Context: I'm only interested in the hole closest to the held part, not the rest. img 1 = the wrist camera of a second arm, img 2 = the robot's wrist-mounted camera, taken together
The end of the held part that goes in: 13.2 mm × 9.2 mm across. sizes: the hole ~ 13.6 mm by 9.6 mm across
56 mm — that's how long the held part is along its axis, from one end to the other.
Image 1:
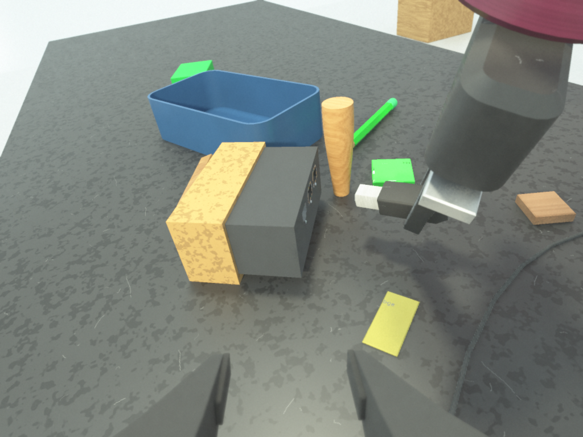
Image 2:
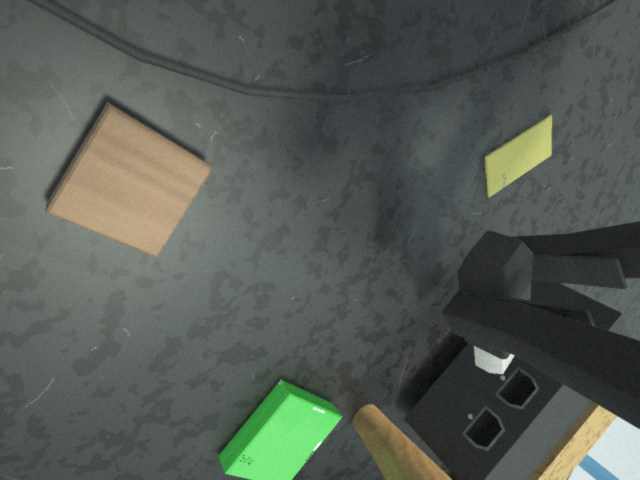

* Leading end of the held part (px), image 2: (496, 358)
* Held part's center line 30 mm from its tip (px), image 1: (404, 200)
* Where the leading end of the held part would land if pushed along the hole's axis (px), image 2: (519, 388)
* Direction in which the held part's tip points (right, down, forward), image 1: [-0.85, -0.16, 0.50]
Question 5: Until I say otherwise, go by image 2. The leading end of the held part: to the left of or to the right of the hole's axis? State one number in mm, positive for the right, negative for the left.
+0.6
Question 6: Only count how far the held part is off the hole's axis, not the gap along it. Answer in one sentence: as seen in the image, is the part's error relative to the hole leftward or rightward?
Its error is rightward.
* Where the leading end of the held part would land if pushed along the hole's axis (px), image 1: (309, 193)
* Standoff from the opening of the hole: 32.4 mm
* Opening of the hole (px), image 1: (309, 192)
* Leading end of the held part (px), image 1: (358, 194)
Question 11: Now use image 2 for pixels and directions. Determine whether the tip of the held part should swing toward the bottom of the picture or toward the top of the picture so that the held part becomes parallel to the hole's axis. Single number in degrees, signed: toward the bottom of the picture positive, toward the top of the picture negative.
-7
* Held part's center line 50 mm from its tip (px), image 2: (494, 263)
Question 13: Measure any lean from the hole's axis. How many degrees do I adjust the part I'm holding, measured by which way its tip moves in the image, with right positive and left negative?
18°
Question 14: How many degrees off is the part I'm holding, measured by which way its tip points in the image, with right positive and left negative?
-18°
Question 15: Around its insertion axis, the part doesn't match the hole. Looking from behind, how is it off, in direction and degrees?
Counter-clockwise by 13°
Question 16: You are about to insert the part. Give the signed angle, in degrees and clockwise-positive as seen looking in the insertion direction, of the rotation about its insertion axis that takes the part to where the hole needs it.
+13°
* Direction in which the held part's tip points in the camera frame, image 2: [0.28, 0.73, 0.62]
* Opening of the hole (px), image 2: (518, 389)
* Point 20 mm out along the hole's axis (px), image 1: (339, 193)
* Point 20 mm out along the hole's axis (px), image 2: (504, 372)
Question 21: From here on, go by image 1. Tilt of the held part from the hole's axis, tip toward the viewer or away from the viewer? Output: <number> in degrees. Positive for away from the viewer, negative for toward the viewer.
+18
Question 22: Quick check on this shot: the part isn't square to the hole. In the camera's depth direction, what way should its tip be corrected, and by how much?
Toward the camera, 18°
